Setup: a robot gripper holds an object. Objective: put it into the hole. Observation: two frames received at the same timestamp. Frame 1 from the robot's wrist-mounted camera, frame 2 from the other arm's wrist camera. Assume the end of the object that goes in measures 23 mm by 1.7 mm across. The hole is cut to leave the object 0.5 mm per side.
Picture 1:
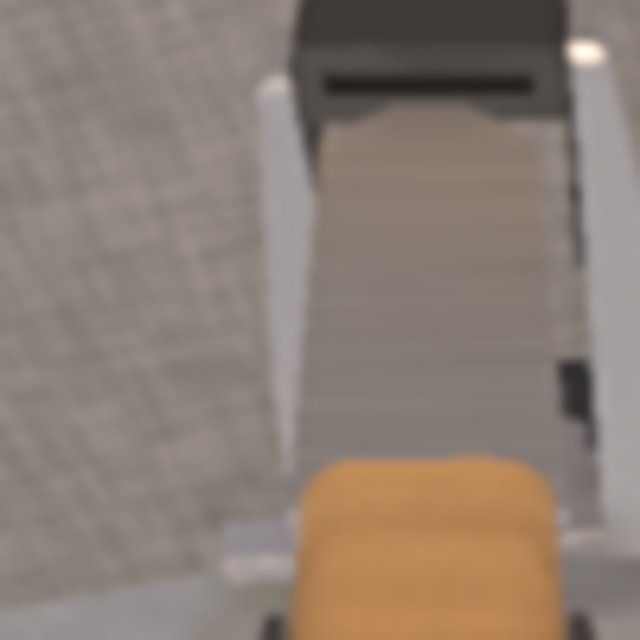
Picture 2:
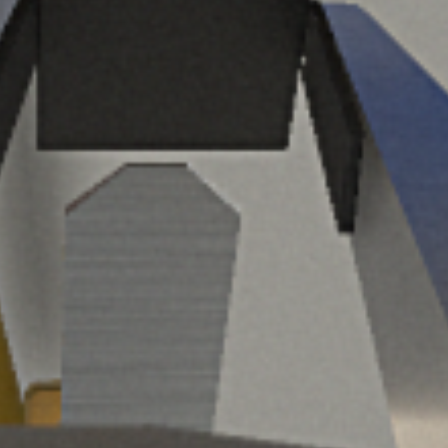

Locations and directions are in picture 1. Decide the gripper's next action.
It's lined up and straight, so guide it straight in.
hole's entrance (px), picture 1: [428, 85]
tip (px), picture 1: [428, 109]
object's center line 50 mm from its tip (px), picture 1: [427, 375]
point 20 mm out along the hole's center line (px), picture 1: [428, 174]
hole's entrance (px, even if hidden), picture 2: [160, 126]
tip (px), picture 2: [156, 164]
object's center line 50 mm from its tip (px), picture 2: [136, 420]
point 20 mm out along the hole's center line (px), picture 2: [150, 244]
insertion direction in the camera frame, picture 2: [0.05, -0.84, -0.54]
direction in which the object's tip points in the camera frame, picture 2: [0.04, -0.84, -0.54]
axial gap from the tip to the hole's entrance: 6 mm
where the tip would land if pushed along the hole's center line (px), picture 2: [160, 125]
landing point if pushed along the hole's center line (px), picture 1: [428, 82]
